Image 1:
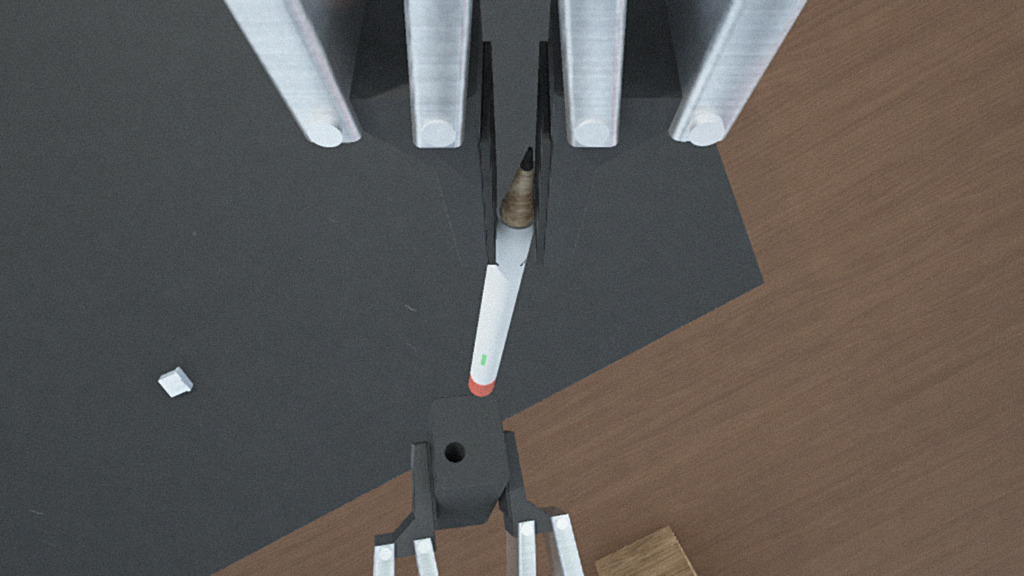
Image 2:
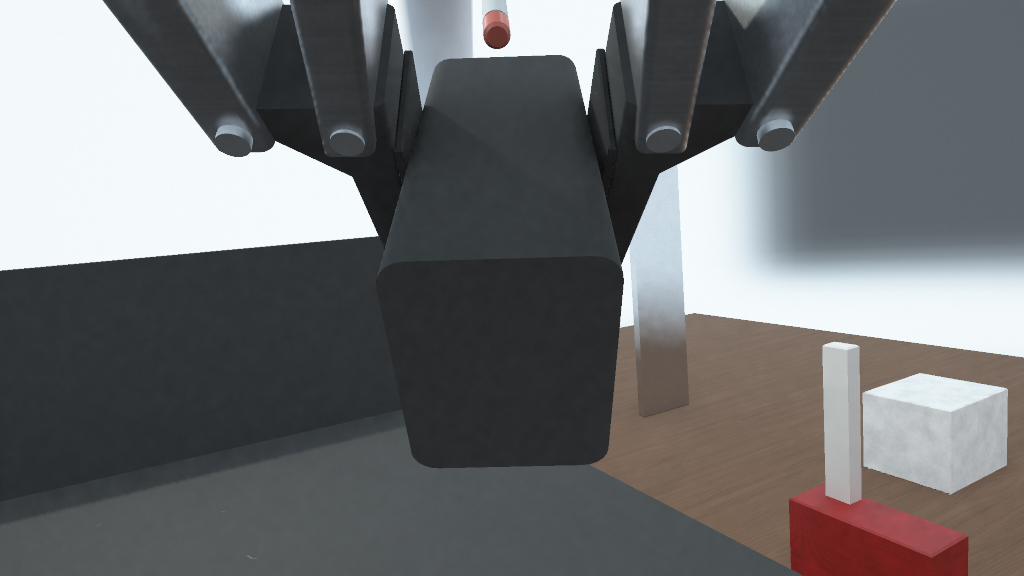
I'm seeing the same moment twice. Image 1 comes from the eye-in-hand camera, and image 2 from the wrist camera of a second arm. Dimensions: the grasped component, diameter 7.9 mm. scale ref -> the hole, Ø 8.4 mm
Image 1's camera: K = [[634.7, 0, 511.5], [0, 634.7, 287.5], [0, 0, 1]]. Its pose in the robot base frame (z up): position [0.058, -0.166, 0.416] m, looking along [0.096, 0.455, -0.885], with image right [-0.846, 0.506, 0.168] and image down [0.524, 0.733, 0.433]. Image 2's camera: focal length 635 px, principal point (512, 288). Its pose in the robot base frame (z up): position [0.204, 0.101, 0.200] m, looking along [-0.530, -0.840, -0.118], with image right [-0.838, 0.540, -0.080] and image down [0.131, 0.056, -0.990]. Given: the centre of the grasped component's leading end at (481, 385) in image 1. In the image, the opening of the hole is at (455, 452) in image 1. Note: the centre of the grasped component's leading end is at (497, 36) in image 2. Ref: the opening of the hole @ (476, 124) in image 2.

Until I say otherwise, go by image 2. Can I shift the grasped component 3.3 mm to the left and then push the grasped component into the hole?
No. Swing the grasped component's back end 3° to the right and 3° further from the camera, pivoting on its leading end. Then make that move, and guide it straight in.
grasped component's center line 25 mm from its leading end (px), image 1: (487, 353)
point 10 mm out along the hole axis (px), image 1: (457, 443)
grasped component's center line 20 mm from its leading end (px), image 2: (494, 13)
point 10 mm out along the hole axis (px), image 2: (478, 105)
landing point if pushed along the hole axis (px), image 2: (492, 126)
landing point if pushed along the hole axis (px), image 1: (463, 450)
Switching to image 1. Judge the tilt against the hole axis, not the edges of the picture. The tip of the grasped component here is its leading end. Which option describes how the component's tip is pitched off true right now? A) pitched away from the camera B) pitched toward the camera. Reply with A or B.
A
